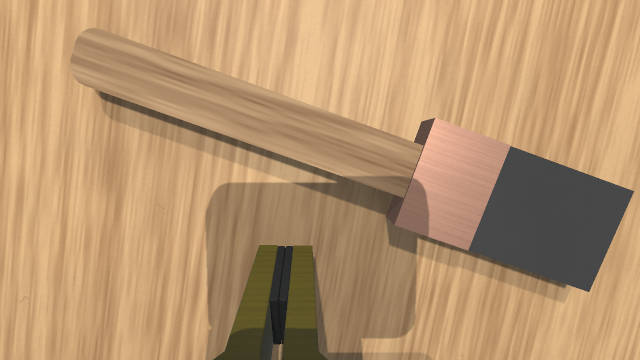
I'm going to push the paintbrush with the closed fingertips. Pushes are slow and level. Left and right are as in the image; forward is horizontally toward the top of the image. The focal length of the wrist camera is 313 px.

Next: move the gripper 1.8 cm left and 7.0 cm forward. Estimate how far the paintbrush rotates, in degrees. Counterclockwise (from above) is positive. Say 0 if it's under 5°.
-19

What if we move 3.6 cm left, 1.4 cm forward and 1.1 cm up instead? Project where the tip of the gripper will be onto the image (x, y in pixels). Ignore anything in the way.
[167, 237]
